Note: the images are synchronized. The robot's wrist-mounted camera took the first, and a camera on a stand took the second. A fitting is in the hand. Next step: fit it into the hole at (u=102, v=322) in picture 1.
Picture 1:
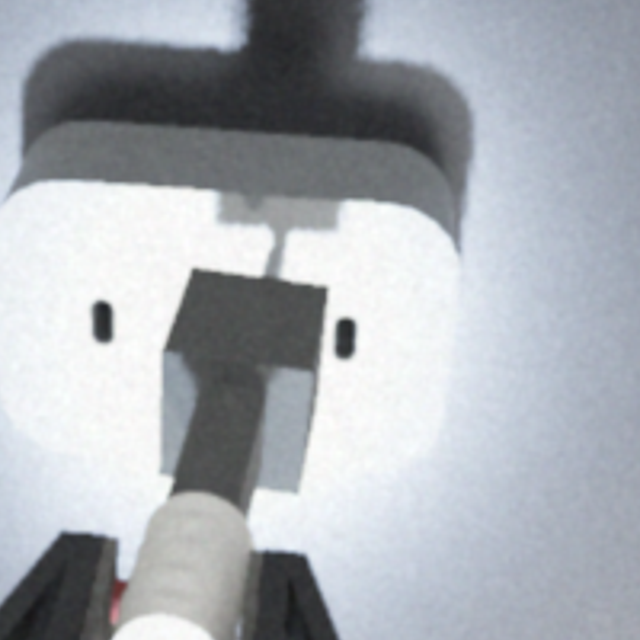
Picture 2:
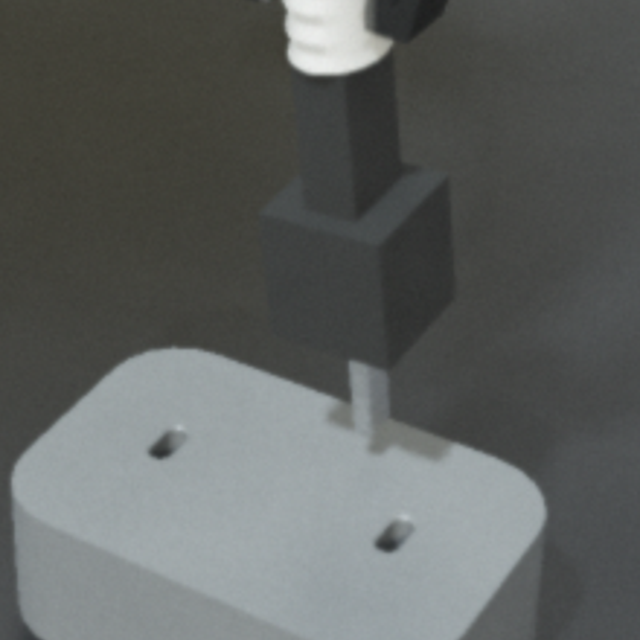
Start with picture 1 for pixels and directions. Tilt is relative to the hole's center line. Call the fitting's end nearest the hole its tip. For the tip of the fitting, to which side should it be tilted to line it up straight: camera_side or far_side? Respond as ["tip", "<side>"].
["tip", "far_side"]
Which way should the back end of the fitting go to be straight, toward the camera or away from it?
Toward the camera, by 4°.
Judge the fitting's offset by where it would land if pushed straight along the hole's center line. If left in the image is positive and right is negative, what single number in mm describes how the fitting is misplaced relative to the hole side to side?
-16 mm
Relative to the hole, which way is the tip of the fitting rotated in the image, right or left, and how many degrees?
Right, 4 degrees
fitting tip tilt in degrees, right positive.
4
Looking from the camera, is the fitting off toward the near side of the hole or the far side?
Near side
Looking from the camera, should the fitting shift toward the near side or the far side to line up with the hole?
Far side
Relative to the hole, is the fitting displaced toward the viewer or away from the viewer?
Toward the viewer
